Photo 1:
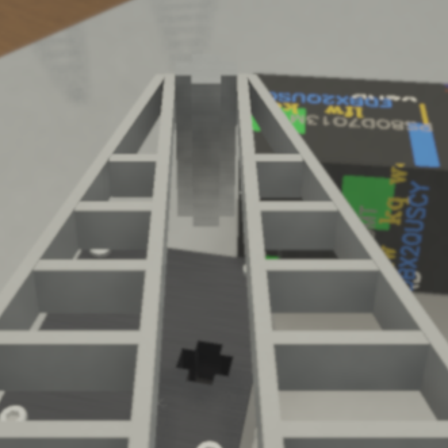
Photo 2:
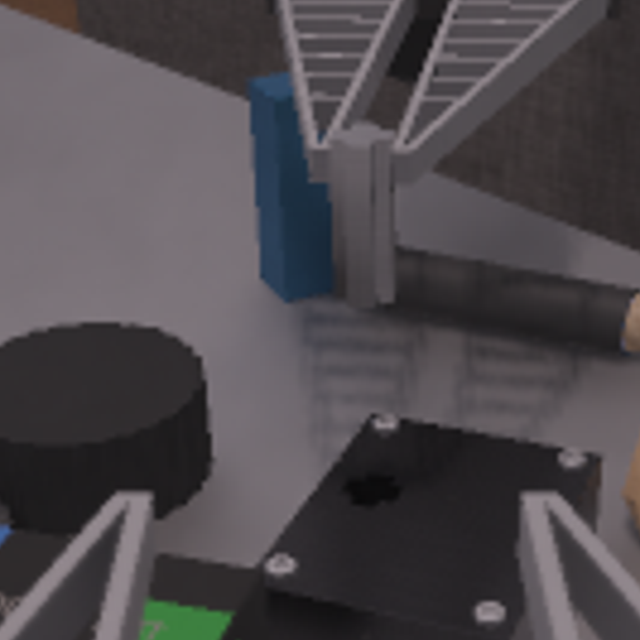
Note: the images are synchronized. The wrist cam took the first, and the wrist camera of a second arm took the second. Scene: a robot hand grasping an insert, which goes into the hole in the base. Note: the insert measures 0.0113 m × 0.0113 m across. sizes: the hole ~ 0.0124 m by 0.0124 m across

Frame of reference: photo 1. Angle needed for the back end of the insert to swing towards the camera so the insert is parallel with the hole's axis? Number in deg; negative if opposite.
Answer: -1

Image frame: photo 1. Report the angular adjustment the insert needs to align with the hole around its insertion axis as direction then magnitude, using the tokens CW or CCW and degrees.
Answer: CW 12

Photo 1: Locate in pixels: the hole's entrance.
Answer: (204, 362)

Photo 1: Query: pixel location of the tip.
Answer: (206, 208)

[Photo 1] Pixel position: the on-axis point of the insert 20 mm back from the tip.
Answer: (206, 124)

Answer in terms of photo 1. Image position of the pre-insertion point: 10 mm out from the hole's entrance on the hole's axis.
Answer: (204, 330)

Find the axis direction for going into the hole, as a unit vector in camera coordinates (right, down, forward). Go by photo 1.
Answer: [0.01, 0.87, 0.49]

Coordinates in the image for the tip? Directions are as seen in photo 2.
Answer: (365, 295)

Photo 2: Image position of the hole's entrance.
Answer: (371, 490)

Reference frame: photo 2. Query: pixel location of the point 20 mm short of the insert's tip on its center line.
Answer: (363, 197)

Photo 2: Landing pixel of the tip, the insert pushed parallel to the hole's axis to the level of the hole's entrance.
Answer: (370, 487)

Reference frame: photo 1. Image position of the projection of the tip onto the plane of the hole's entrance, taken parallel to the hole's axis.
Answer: (207, 365)
